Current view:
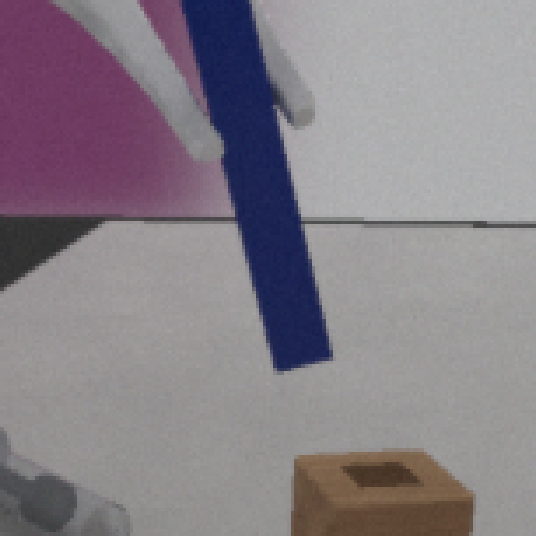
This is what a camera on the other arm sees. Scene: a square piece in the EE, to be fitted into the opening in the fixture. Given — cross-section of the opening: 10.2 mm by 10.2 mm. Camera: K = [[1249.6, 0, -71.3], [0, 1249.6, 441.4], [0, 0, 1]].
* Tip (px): (300,355)
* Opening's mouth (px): (380,474)
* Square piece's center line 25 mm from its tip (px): (265,208)
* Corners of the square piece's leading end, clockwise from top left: (269,351), (325,337), (334,359), (276,374)
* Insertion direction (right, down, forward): [0.05, 0.94, 0.33]
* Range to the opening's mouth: 21.6 cm
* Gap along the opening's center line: 20 mm
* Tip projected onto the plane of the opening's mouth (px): (295,473)

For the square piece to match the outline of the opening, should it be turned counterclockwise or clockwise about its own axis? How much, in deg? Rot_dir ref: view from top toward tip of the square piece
Hard to tell from this view: somewhere between 16° clockwise and 13° counterclockwise. A closer look or another angle would help.

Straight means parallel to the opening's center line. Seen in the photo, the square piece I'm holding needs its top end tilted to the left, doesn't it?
No

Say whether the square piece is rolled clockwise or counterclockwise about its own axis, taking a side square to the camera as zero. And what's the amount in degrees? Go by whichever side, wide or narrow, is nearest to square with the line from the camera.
Can't tell exactly from this view: somewhere between 12° clockwise and 17° counterclockwise. I'd look again from closer, or from another side.

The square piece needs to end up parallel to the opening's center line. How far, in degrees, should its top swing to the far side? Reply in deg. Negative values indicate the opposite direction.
10

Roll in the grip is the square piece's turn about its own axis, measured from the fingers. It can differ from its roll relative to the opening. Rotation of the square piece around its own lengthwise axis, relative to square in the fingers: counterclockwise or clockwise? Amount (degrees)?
Can't tell exactly from this view: somewhere between 33° clockwise and 5° clockwise. I'd look again from closer, or from another side.
